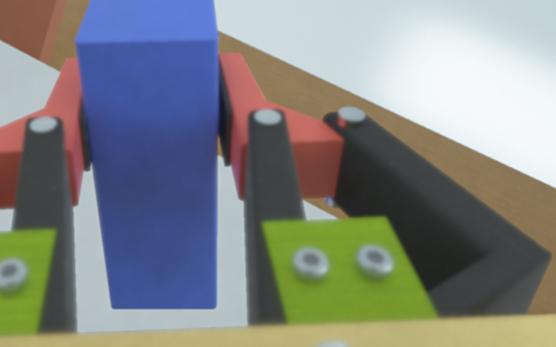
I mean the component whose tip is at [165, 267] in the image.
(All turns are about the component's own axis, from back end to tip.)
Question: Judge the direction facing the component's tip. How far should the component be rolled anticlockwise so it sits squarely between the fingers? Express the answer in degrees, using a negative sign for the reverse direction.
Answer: -4
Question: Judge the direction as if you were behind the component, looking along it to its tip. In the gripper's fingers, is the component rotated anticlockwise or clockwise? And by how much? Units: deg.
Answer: 4 deg clockwise
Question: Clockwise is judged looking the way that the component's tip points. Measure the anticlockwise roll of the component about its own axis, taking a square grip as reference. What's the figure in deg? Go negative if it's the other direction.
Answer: -4
